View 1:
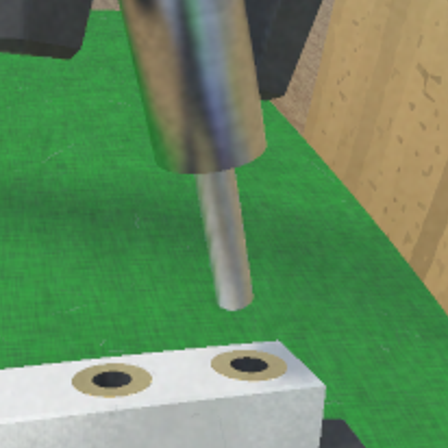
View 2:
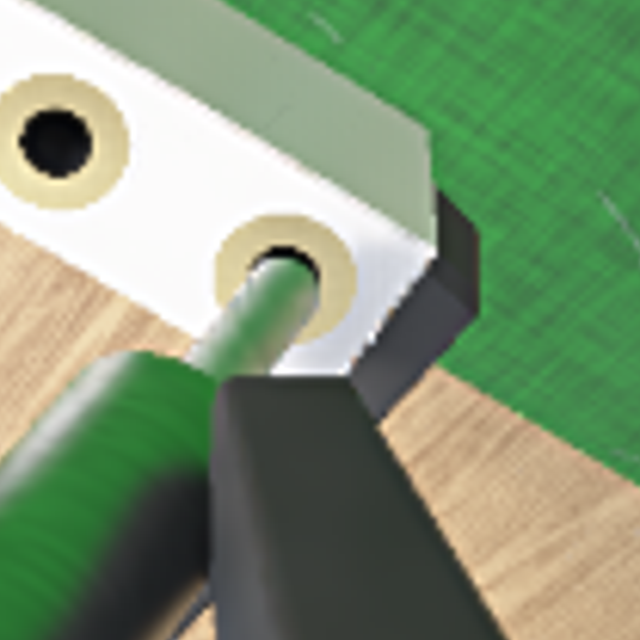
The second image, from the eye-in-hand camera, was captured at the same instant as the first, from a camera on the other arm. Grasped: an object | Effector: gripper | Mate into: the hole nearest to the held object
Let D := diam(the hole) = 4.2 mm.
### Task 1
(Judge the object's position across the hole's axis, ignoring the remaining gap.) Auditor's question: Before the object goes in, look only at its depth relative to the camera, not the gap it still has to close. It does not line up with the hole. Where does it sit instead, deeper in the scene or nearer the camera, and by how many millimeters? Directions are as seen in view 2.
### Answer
Nearer the camera, 2.5 mm

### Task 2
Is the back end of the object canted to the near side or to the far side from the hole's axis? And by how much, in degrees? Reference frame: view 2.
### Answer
Far side, 4°

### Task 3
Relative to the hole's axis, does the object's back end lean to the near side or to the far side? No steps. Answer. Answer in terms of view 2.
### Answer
Far side

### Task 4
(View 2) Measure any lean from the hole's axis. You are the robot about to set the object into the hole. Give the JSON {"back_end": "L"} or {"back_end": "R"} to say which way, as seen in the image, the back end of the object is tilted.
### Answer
{"back_end": "L"}

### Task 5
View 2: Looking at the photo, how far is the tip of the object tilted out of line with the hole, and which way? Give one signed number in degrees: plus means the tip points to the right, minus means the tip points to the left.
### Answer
18°

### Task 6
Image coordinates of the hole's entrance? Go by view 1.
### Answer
(249, 365)

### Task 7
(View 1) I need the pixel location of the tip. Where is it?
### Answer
(235, 303)

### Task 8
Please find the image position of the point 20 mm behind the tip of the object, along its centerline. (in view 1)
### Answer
(206, 131)

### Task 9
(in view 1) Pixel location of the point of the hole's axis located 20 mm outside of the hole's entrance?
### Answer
(256, 182)

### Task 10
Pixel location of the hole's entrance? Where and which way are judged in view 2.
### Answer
(284, 279)

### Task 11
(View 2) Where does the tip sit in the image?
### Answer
(289, 286)

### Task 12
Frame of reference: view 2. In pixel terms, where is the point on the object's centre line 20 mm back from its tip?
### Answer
(142, 473)

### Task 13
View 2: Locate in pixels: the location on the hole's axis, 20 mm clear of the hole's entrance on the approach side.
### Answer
(270, 450)

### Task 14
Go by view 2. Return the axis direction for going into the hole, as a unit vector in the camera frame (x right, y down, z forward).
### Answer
[0.16, -0.47, 0.87]

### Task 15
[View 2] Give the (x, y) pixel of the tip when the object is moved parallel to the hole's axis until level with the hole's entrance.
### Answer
(292, 239)

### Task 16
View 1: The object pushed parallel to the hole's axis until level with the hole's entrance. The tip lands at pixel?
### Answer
(233, 357)
